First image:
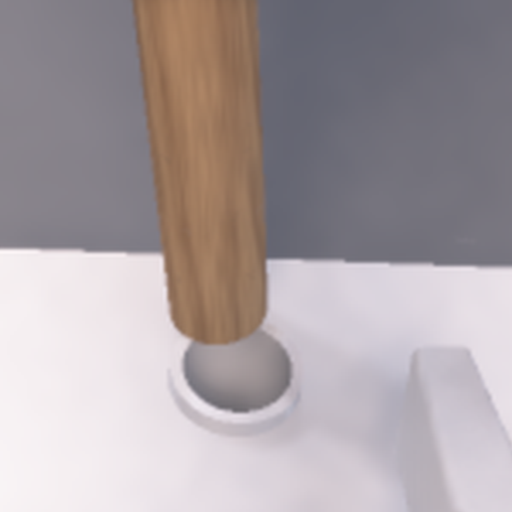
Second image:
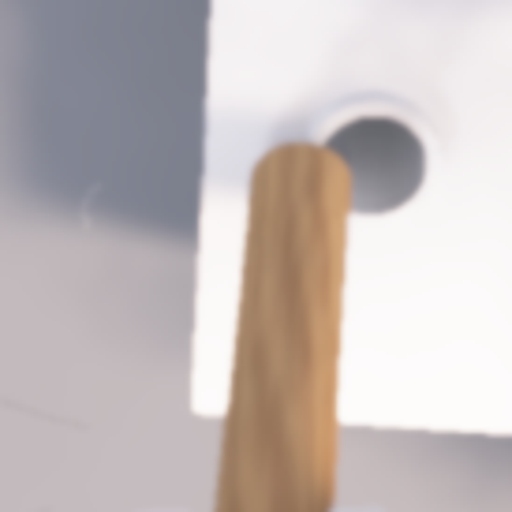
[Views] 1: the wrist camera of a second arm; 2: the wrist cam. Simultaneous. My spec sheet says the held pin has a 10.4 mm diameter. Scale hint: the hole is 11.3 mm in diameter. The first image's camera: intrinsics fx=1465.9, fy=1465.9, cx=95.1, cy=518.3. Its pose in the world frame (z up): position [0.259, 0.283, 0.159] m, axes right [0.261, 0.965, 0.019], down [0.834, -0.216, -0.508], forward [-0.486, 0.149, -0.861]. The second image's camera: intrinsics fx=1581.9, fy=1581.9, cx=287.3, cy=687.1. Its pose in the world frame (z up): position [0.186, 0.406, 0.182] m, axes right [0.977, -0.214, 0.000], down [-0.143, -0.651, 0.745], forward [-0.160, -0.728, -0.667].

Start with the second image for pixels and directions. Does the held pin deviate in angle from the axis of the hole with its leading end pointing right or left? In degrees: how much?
4° right

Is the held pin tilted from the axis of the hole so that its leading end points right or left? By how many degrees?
4° right

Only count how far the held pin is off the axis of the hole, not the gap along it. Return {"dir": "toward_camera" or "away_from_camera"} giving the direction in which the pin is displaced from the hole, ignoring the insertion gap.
{"dir": "away_from_camera"}

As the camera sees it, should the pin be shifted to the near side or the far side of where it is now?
the near side

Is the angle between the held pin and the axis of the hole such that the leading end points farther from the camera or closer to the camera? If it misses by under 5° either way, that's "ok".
Closer

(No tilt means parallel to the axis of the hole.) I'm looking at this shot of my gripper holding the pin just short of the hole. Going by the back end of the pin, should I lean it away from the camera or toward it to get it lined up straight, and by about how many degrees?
Toward the camera, 8°
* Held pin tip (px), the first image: (218, 306)
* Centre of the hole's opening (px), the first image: (237, 367)
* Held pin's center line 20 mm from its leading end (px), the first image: (207, 164)
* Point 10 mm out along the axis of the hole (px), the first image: (247, 306)
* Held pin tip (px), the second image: (300, 184)
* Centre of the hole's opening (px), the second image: (372, 167)
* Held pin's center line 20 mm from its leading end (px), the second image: (289, 323)
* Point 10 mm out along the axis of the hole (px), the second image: (376, 222)
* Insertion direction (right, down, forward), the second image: [0.00, -0.75, 0.67]
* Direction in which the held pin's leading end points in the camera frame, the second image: [0.06, -0.83, 0.56]
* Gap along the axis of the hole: 1 mm
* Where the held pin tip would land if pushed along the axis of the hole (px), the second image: (300, 179)
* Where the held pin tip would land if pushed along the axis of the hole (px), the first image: (217, 312)

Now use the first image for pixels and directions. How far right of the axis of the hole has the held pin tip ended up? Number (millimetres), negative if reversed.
-3

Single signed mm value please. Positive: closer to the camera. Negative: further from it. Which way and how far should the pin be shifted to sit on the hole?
7
